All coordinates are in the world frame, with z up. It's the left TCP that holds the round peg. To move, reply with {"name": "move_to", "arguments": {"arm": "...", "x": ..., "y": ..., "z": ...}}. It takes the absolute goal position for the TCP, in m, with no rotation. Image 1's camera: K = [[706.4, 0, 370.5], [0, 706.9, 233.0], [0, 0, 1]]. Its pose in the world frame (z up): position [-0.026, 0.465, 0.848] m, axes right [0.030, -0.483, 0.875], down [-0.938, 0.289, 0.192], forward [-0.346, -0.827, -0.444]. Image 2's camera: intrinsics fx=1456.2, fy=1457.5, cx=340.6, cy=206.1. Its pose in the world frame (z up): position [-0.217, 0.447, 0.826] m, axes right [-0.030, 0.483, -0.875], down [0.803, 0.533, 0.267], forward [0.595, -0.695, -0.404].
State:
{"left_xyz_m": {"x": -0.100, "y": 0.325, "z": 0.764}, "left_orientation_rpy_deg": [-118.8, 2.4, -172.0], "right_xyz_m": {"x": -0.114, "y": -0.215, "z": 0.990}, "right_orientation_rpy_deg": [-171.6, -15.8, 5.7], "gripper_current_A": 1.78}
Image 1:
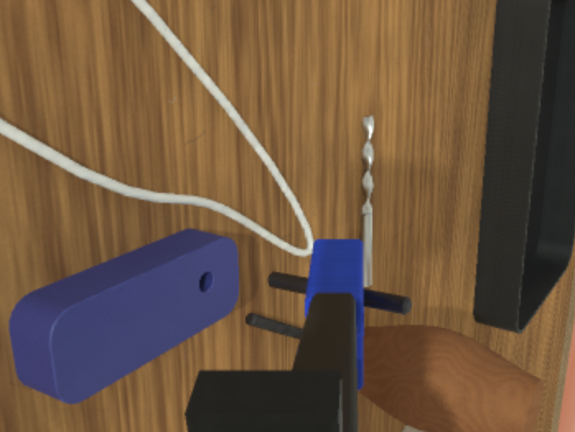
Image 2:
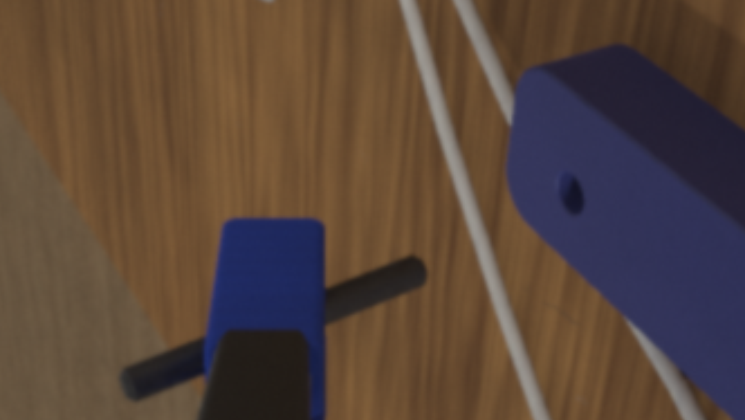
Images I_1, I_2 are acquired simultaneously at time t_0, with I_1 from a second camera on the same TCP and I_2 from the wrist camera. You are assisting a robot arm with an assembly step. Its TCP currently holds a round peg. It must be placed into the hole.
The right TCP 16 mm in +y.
{"name": "move_to", "arguments": {"arm": "right", "x": -0.114, "y": -0.199, "z": 0.990}}
